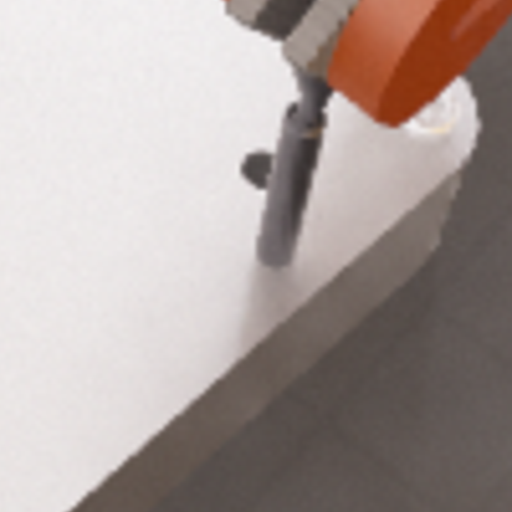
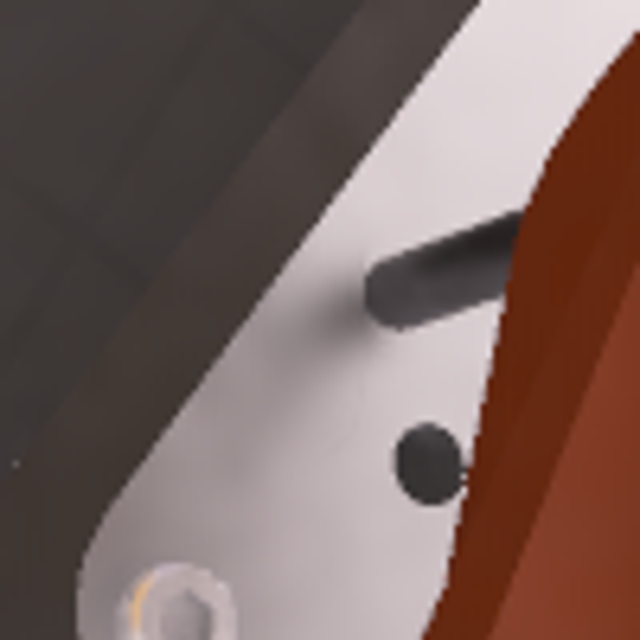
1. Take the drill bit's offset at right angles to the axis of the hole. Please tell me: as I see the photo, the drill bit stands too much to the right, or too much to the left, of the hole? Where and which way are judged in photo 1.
Too much to the right
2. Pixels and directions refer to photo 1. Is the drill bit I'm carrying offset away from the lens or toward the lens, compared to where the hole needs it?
It's offset toward the lens.
